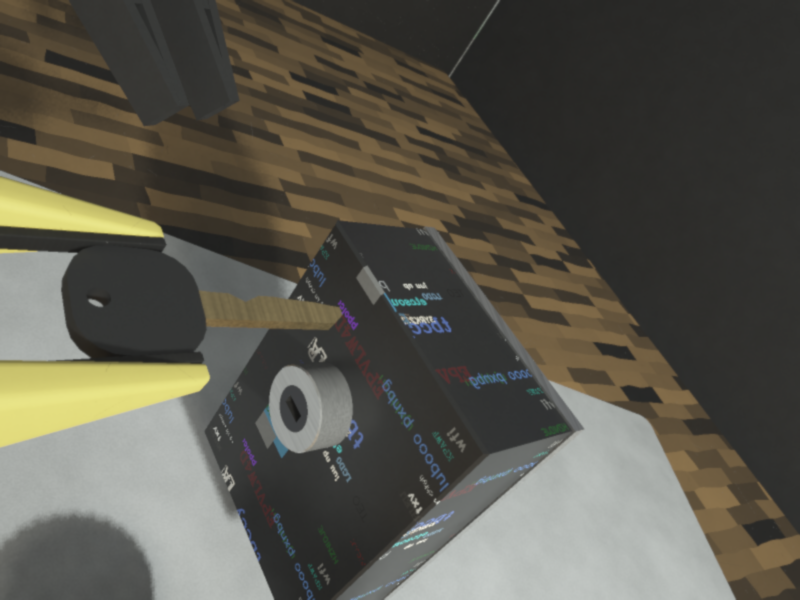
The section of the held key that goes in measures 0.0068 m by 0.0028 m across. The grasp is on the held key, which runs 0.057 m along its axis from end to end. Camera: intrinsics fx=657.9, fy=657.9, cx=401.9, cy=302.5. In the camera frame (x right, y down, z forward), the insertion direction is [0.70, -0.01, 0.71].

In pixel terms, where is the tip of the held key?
(337, 314)

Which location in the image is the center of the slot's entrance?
(293, 408)

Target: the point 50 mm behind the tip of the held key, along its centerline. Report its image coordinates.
(111, 303)

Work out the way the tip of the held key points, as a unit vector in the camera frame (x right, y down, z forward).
[0.74, 0.05, 0.67]

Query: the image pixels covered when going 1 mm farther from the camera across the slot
2.2

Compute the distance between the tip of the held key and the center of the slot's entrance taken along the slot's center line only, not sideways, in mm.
8.7 mm

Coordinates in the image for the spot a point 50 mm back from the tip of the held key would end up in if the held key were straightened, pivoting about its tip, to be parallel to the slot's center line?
(116, 320)

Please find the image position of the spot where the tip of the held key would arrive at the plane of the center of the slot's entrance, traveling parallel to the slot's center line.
(366, 313)

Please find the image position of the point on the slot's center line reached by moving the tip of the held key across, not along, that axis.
(265, 412)

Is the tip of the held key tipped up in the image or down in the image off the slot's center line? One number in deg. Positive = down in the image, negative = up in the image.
4

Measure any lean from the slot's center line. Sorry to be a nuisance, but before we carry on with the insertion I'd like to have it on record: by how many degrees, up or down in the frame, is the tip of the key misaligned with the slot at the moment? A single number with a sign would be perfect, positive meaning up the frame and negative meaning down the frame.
-4°

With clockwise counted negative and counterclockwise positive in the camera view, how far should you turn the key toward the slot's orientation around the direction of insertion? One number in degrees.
+9°

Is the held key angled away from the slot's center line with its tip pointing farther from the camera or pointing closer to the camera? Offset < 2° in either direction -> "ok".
closer

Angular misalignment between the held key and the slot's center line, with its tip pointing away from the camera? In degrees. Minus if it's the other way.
-3

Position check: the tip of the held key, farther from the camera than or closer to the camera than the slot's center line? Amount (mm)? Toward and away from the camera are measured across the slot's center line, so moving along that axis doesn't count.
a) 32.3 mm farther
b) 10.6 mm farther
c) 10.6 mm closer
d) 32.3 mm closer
d
